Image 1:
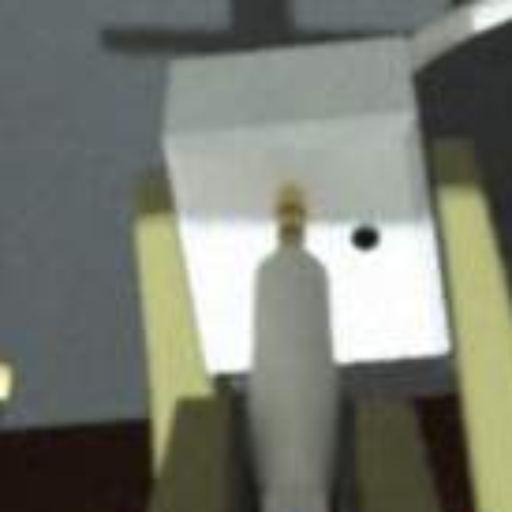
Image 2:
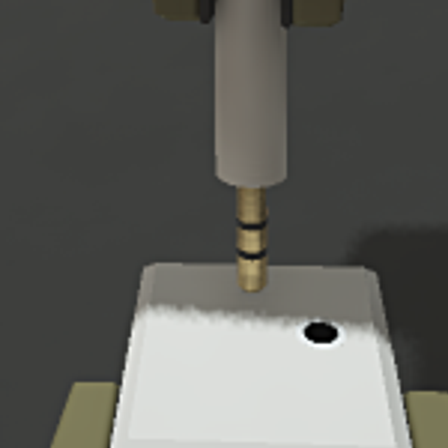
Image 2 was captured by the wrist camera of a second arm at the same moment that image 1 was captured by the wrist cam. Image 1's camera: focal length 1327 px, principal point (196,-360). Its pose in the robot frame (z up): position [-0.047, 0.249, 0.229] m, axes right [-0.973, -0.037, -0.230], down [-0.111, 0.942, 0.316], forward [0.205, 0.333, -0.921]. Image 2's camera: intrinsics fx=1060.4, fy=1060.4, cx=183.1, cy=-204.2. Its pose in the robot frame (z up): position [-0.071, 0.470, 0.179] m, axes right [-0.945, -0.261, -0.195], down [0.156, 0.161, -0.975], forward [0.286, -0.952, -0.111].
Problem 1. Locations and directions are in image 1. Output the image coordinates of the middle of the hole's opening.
(365,239)

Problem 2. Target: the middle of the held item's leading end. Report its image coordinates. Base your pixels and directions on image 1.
(290,193)

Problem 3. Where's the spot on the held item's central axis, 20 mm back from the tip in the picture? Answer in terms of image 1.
(292,323)

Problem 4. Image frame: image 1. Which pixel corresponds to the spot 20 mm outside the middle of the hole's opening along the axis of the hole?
(378,382)

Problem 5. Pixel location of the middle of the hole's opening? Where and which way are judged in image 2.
(321,333)

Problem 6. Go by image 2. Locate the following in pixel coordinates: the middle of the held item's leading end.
(252,287)

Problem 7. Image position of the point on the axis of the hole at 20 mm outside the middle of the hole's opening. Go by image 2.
(320,161)

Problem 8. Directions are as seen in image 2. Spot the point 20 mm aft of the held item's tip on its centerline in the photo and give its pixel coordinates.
(251,122)

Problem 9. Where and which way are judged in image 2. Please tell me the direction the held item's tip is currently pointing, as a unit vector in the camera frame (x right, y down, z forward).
[0.01, 1.00, 0.07]

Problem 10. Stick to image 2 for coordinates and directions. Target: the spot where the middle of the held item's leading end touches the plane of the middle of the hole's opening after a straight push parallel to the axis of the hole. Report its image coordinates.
(252,291)

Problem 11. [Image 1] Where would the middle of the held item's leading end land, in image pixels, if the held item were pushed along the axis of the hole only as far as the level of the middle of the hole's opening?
(290,190)

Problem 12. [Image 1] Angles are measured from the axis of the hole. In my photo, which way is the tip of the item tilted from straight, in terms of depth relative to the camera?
Away from the camera

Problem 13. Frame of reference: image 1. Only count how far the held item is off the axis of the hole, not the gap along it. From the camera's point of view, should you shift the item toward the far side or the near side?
The far side

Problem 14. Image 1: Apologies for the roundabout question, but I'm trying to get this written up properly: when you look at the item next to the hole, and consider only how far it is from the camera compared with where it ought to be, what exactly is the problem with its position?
It's too close to the camera

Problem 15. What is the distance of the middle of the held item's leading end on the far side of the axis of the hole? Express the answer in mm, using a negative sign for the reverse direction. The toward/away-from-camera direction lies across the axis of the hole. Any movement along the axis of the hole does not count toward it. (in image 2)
7.4

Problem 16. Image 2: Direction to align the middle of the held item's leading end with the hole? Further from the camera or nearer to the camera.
Nearer
